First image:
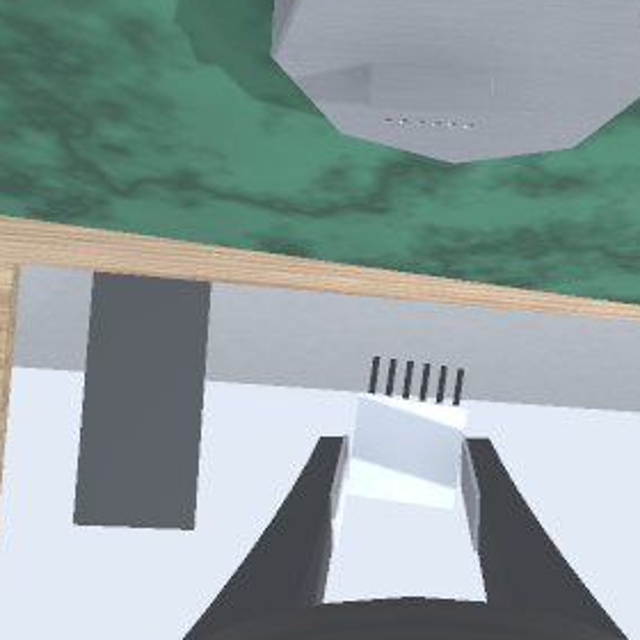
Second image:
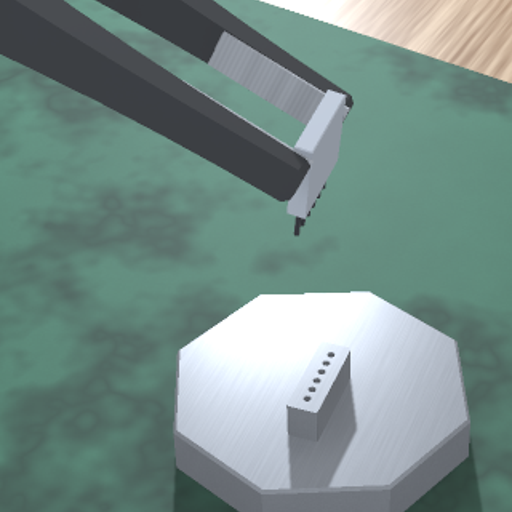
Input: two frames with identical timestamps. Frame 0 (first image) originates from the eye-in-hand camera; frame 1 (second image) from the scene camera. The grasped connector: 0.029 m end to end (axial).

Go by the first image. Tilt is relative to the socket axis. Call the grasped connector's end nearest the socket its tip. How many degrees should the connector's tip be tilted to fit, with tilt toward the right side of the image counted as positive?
-5.5°

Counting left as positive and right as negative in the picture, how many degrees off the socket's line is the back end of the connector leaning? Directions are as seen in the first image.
5.5°

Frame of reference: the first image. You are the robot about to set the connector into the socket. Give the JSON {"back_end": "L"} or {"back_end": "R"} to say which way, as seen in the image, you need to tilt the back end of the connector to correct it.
{"back_end": "R"}

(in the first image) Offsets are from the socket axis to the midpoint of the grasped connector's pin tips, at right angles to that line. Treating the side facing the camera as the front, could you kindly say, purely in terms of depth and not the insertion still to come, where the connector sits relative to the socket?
In front of it

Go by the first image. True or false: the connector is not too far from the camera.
True

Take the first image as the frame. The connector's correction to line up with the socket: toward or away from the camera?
Away

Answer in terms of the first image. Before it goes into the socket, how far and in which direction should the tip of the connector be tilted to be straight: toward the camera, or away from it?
8.2° away from the camera

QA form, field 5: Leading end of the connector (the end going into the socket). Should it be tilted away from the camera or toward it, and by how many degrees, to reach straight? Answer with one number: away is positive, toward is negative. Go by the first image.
8.2°
